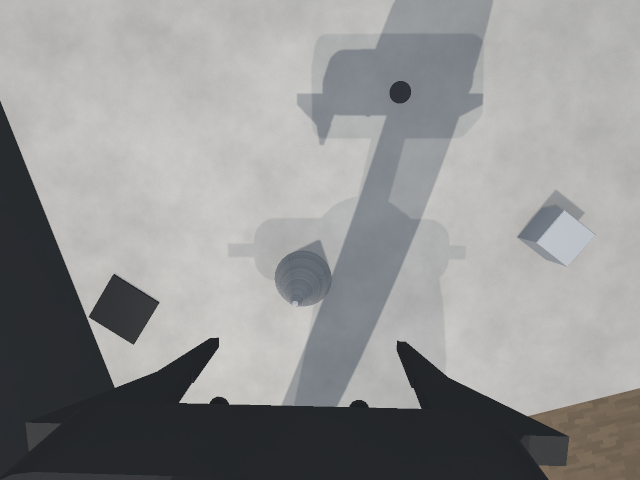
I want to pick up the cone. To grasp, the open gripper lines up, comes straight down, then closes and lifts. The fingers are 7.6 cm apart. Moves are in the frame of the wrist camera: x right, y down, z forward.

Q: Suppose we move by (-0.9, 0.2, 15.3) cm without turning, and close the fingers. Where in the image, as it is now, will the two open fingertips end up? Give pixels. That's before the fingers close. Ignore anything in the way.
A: (258, 294) and (348, 296)

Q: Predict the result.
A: It's held firmly, and lifts cleanly.
